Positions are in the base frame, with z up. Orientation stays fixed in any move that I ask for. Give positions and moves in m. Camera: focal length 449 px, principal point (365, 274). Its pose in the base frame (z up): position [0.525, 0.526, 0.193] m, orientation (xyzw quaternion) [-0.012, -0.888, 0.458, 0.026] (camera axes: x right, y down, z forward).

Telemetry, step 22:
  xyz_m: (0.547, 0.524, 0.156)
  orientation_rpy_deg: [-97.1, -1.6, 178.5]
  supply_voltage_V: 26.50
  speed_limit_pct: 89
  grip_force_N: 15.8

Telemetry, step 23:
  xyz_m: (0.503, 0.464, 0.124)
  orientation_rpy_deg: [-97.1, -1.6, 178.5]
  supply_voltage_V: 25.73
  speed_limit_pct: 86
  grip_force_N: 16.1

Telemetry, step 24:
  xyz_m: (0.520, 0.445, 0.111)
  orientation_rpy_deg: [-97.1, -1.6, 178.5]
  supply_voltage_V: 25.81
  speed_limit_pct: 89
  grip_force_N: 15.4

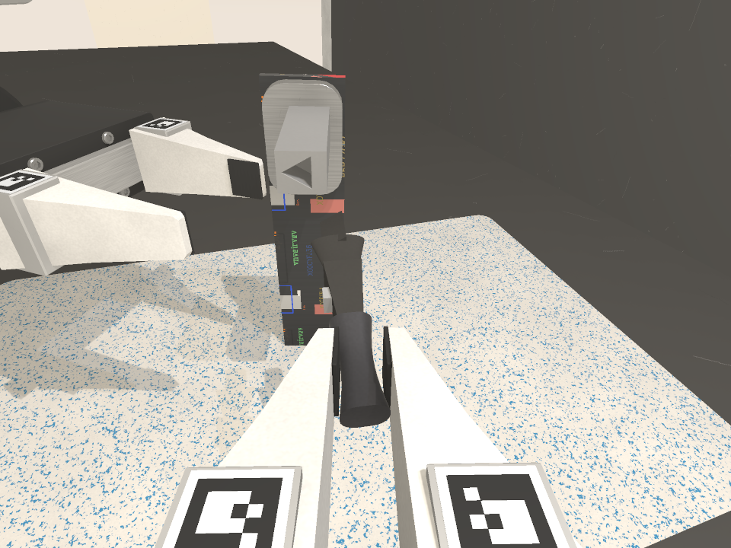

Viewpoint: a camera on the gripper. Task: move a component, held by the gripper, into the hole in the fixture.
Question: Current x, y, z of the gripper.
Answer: (0.520, 0.445, 0.111)
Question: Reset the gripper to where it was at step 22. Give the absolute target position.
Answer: (0.547, 0.524, 0.156)
